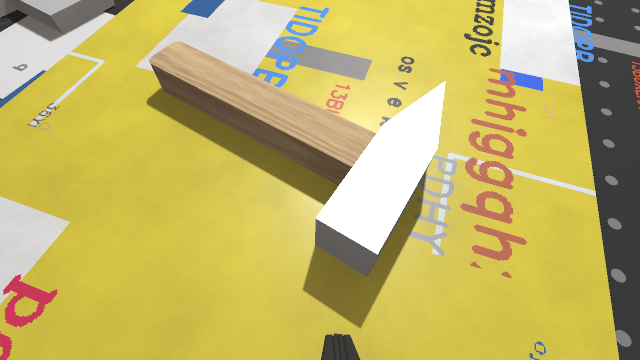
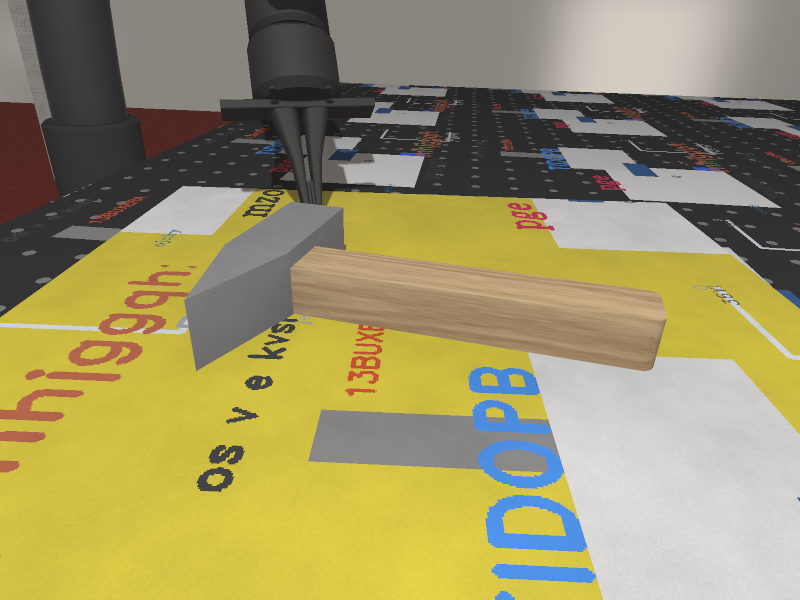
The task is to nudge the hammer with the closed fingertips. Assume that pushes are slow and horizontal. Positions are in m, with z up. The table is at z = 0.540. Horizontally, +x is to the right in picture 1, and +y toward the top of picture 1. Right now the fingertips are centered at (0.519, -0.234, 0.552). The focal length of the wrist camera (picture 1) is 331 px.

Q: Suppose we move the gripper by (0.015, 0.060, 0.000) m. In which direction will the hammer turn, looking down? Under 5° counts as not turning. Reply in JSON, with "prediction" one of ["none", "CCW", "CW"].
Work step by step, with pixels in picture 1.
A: The push goes from (337, 346) to (364, 215).
In picture 1, it goes mostly up.
The center of mass is at (375, 171).
The push's line passes through the center of mass.
Pushing up, through the center of mass, slides it with almost no turn.
Answer: {"prediction": "none"}
